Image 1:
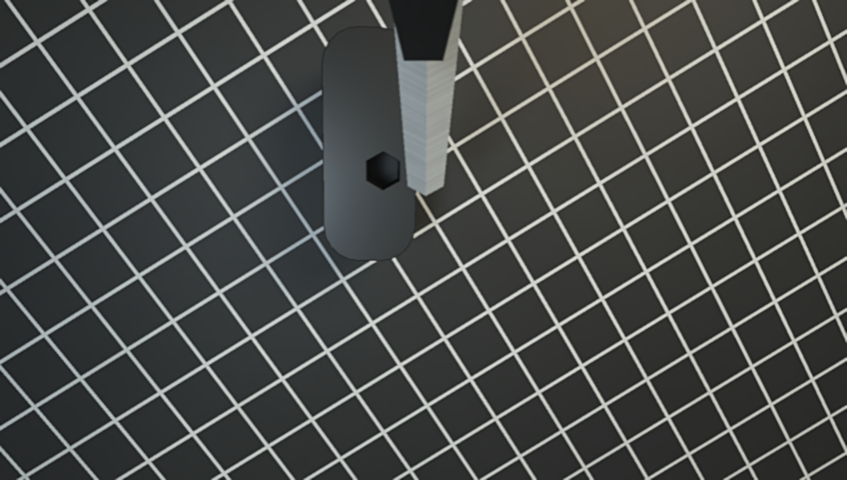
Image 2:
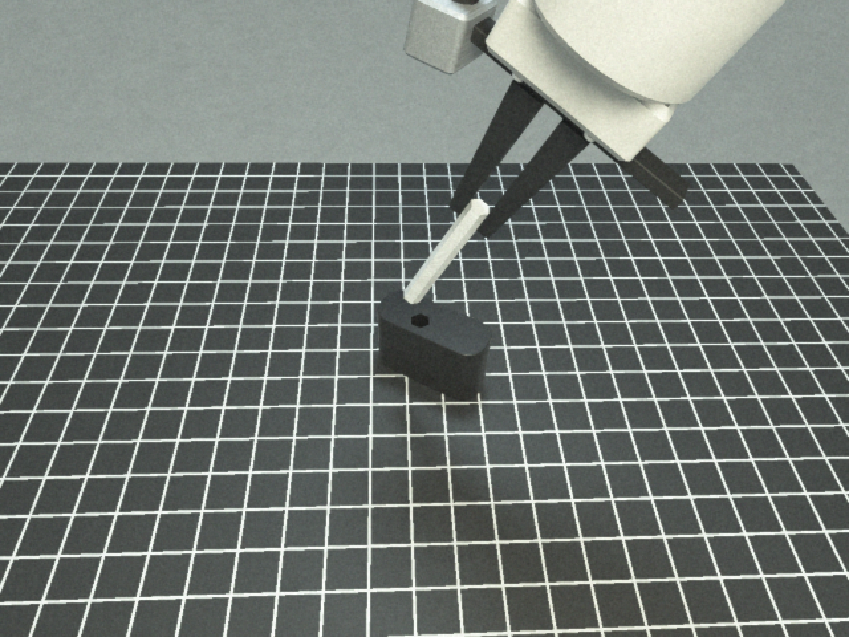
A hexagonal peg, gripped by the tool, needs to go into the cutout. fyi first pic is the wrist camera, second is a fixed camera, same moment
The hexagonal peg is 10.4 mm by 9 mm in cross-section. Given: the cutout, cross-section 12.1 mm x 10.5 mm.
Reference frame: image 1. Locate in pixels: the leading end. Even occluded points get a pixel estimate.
x=425, y=176

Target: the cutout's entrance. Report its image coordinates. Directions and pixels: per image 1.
x=383, y=170

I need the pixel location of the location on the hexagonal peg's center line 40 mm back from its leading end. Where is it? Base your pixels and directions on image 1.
x=426, y=89

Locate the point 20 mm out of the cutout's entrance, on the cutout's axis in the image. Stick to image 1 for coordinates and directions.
x=383, y=173

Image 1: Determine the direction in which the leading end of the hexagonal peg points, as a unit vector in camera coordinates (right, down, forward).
[0.00, 0.26, 0.97]

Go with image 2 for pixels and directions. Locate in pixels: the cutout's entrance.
x=420, y=320

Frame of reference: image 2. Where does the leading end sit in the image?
x=411, y=296

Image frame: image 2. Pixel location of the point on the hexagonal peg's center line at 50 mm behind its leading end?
x=454, y=240

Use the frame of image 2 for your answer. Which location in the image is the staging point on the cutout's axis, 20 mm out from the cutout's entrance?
x=421, y=296

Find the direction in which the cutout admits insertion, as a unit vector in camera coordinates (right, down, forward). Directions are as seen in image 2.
[-0.03, 0.69, 0.73]

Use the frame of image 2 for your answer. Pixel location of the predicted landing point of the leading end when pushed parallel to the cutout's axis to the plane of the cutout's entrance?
x=410, y=331

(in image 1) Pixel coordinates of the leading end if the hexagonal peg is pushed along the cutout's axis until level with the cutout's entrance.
x=417, y=172

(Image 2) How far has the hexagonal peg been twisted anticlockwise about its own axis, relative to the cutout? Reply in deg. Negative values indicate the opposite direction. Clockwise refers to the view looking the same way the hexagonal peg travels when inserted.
+0.2

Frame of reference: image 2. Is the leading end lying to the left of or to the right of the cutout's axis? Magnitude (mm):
left, 5.4 mm

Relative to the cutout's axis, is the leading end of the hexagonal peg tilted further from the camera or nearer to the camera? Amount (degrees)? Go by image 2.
further, 7.9 degrees

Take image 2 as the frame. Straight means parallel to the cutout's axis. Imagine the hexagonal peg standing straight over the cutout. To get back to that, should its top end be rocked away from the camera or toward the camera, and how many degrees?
Away from the camera, 7.9 degrees.

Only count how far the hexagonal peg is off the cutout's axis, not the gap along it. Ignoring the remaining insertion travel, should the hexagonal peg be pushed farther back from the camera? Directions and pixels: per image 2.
Yes.

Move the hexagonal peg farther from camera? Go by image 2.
Yes

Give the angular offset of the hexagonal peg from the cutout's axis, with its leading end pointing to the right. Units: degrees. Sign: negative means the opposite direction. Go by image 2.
-23.8

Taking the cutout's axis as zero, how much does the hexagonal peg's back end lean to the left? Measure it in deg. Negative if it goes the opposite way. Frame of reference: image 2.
-23.8

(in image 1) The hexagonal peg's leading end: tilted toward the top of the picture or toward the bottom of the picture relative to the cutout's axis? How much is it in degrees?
down, 24.5 degrees

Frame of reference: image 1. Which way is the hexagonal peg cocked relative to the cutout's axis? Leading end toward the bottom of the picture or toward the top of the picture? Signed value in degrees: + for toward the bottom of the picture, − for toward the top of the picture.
+24.5
